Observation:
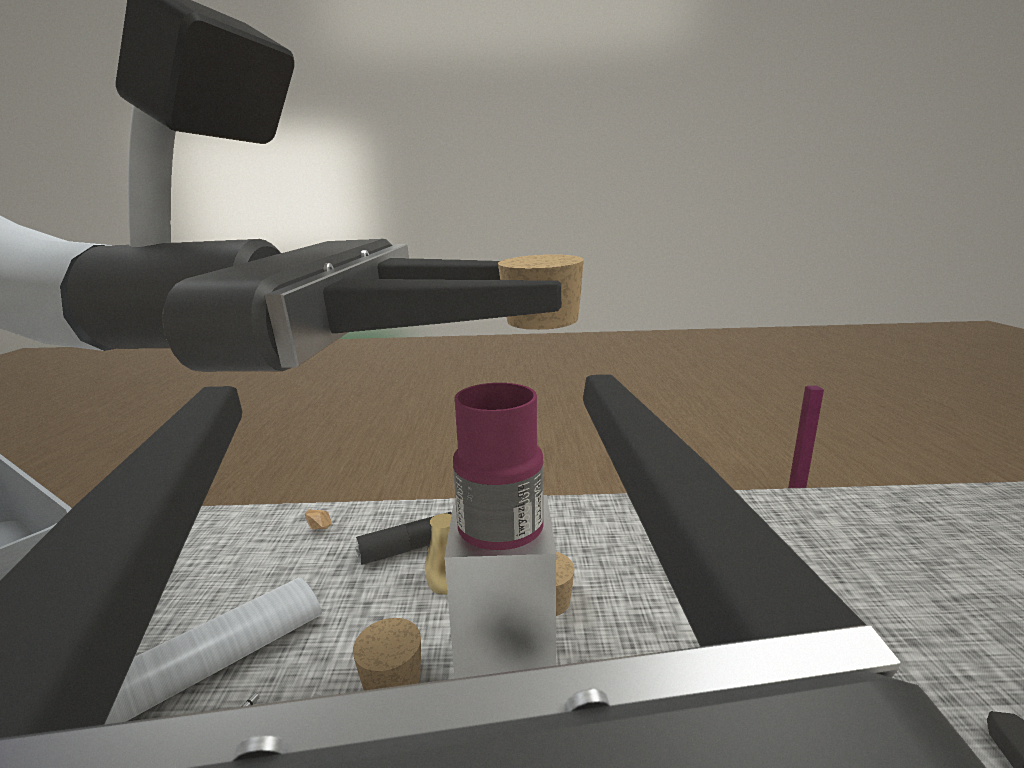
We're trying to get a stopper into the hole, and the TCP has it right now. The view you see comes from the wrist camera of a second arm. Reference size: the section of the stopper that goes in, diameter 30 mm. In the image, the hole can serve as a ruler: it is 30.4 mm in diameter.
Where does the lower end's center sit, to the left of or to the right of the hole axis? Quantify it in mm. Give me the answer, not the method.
19.2 mm right
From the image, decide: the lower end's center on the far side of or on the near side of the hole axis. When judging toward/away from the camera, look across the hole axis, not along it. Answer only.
Far side
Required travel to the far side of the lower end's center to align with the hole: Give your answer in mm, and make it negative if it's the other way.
-3.9
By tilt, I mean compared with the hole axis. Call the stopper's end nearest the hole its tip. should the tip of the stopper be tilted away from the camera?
no
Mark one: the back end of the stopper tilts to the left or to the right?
left
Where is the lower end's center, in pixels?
(542, 319)
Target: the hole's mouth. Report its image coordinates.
(495, 395)
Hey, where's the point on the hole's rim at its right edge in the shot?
(533, 394)
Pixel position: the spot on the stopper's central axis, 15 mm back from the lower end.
(541, 281)
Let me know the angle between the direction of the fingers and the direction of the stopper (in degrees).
90.0
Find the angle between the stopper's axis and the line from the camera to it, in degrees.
75.1
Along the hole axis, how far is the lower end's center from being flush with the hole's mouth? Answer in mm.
29.5 mm
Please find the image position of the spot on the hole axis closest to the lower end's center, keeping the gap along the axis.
(492, 323)
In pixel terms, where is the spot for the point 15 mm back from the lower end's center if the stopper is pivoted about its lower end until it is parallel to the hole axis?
(542, 280)
